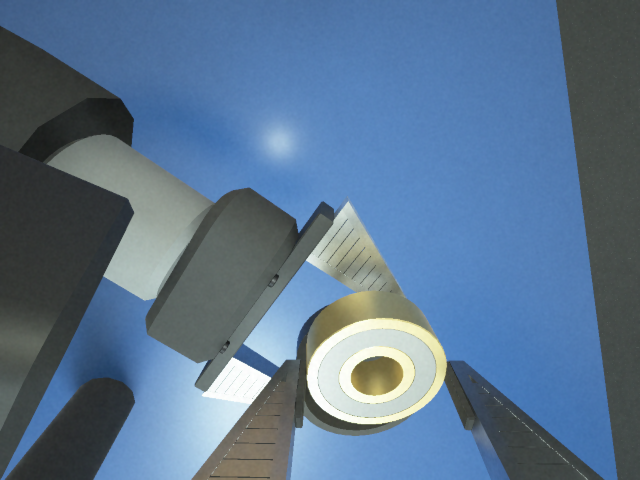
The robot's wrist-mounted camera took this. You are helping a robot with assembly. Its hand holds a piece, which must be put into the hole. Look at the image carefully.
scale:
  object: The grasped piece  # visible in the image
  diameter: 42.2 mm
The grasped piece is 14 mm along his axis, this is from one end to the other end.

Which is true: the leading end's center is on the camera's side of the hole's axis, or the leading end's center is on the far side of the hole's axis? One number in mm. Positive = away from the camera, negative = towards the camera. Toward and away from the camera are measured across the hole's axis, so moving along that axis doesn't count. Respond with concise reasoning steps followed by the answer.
Leading end at (368, 343), hole at (361, 391)
Gap along the axis ≈ 0.1 mm
Pushed straight in, it lands at (368, 343)
Its miss has a component of 45.9 px towards the camera
Scale that way ≈ 2.1 px/mm
Offset = 45.9 / 2.1 = 21.9 mm
Final answer: -21.9
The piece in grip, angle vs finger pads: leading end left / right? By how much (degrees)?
left, 3°
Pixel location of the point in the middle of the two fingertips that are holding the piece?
(373, 365)
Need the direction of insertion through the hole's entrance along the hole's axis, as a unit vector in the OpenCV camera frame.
[-0.03, -0.39, 0.92]
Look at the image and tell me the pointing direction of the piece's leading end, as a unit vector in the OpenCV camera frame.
[-0.03, -0.39, 0.92]
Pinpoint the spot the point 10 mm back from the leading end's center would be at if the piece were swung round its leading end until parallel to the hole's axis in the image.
(374, 365)
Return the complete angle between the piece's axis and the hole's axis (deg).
0°
